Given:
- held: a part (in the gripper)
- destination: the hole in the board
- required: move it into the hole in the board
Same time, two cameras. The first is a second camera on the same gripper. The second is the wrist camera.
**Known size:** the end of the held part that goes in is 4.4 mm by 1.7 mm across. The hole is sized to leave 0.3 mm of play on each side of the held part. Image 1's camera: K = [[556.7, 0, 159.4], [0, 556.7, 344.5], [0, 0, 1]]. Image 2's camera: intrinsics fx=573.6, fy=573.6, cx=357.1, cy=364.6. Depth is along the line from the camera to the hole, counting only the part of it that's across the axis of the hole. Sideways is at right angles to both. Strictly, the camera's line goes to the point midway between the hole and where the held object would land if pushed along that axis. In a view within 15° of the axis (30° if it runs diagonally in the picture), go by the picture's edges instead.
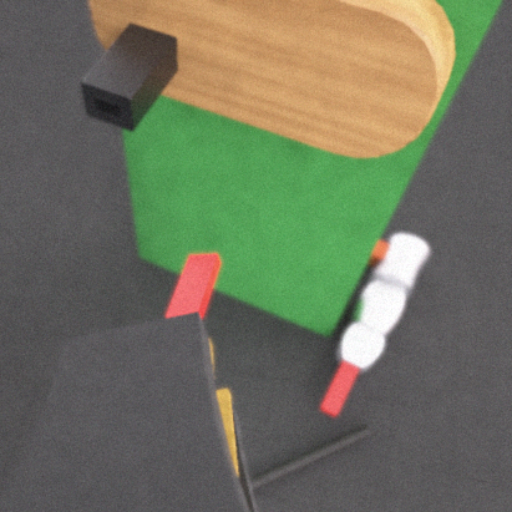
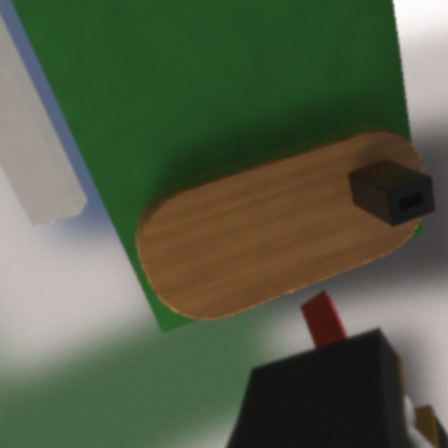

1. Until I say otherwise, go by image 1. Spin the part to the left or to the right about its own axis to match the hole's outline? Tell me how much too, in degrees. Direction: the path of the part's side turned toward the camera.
22° right
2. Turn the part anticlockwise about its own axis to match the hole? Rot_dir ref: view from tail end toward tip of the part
no
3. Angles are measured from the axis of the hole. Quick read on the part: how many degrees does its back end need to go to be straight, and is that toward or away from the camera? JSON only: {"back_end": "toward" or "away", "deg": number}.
{"back_end": "away", "deg": 13}
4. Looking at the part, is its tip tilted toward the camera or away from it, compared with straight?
away
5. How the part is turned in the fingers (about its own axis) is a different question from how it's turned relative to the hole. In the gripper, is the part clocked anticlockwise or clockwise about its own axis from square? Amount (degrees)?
3° anticlockwise
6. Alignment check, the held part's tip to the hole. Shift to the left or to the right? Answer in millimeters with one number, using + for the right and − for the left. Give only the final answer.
-25.3
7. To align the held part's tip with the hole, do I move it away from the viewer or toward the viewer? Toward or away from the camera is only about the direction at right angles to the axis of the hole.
away
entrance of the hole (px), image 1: x=107, y=107
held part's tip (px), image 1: x=205, y=258
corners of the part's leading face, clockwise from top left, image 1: x=189, y=254, x=218, y=253, x=221, y=262, x=193, y=263
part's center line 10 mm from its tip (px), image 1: x=186, y=311
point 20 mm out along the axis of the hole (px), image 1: x=43, y=190
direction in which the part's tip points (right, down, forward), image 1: [0.30, -0.79, 0.54]
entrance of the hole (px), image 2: x=411, y=201
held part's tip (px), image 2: x=315, y=301
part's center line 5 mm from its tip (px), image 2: x=323, y=321
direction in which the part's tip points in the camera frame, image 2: [-0.28, -0.64, 0.71]
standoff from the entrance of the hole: 20.6 mm
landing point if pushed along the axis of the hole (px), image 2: x=270, y=256
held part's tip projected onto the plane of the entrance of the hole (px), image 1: x=263, y=159
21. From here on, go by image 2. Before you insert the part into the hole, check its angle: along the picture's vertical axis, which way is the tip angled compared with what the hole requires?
Up
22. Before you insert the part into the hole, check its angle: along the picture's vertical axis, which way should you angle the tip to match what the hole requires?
Down
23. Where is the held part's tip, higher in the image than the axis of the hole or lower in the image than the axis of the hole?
lower
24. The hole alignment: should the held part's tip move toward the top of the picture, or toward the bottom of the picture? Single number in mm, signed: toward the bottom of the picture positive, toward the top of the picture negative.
-6.4
